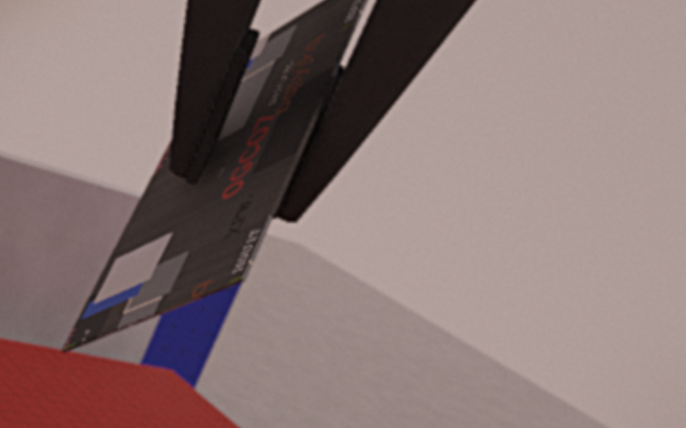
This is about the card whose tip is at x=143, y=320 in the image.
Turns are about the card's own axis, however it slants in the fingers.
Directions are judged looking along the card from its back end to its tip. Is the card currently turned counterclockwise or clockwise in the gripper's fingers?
counterclockwise
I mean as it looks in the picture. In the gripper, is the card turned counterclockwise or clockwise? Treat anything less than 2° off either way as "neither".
clockwise
